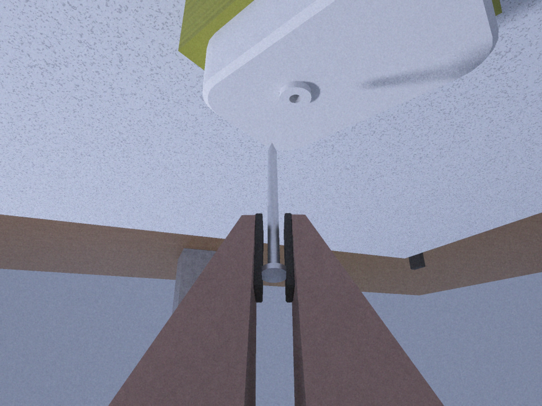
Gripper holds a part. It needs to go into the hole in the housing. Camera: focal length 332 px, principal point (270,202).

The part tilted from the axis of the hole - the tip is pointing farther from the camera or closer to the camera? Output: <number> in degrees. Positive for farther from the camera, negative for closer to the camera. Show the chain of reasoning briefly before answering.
If it were straight, the part would be seen about 56° from end-on
It's seen about 37° from end-on
Its back end leans 56 - 37 = 19° closer to the camera, so its tip points farther from the camera
Final answer: 19
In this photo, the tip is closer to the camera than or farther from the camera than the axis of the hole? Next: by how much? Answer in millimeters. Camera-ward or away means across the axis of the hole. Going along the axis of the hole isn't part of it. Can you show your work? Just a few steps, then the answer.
Tip at (271,143), hole at (295,98)
Gap along the axis ≈ 17.7 mm
Pushed straight in, it lands at (271,88)
Its miss has a component of 11.4 px closer to the camera
Scale that way ≈ 2.55 px/mm
Offset = 11.4 / 2.55 = 4.5 mm
Final answer: 4.5 mm closer
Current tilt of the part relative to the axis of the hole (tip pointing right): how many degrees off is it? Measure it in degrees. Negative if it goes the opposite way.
-1
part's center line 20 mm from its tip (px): (272,201)
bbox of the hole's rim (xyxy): [289, 94, 301, 103]
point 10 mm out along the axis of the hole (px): (296,128)
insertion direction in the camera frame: [0.00, -0.91, 0.40]
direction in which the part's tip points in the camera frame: [-0.01, -0.73, 0.69]
